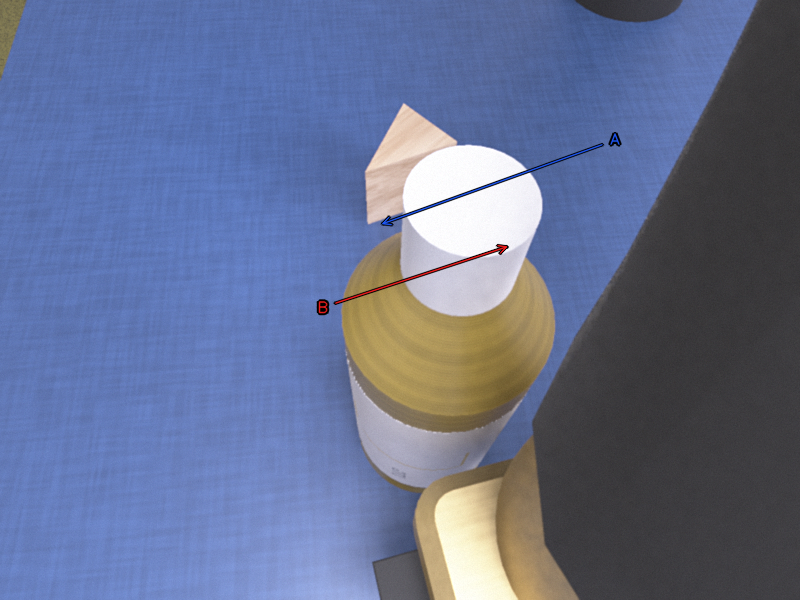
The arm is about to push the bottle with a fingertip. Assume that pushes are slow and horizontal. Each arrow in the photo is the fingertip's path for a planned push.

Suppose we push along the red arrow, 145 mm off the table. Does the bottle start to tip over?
Yes.
